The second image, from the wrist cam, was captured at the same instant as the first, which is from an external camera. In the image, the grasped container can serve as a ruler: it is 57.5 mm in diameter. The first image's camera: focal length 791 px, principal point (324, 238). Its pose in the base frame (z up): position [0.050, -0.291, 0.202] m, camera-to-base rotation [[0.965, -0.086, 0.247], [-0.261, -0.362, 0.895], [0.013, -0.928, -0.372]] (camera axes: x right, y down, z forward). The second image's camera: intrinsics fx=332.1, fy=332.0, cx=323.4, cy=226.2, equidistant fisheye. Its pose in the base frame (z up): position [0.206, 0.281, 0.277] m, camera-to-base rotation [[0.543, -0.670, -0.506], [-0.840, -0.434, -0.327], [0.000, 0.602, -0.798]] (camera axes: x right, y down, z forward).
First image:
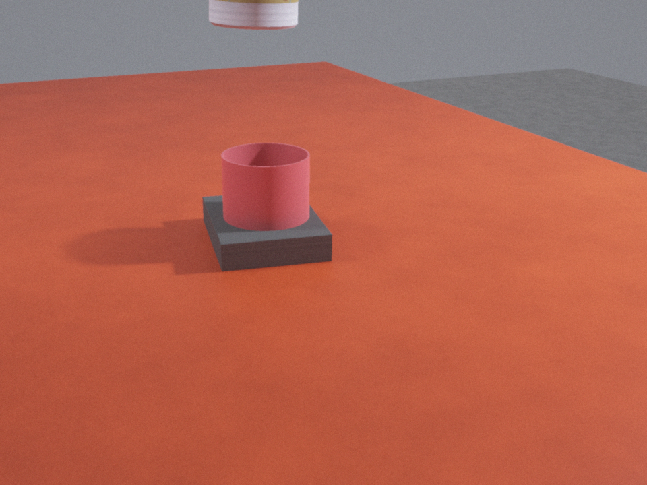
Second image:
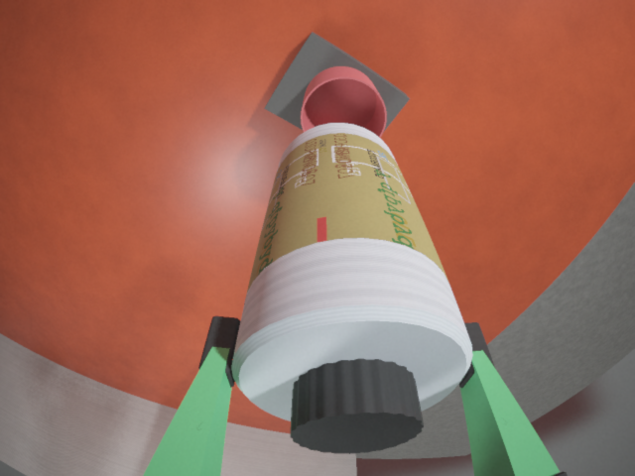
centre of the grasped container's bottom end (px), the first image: (253, 25)
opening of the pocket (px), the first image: (265, 154)
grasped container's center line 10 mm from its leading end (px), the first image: (253, 9)
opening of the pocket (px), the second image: (344, 118)
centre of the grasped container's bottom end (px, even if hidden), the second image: (337, 179)
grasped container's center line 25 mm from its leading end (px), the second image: (339, 206)
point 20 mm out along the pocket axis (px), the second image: (345, 128)
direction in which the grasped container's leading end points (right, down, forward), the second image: [-0.01, -0.58, 0.82]
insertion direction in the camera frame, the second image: [0.00, -0.60, 0.80]
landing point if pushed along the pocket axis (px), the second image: (333, 120)
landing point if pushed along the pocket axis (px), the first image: (256, 152)

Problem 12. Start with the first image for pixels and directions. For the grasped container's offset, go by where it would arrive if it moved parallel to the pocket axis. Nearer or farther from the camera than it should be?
farther

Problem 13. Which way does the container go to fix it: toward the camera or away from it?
Toward the camera, 4.4 mm.

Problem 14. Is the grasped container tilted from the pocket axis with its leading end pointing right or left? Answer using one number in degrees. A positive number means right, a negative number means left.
-2

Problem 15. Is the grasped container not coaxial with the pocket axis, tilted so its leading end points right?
no

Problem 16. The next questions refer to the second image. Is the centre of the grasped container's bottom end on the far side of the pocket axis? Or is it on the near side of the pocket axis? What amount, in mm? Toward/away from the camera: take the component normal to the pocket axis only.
0.7 mm to the far side

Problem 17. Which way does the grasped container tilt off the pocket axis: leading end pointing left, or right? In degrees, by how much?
1° left

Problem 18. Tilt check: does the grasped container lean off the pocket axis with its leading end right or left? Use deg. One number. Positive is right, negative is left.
-1
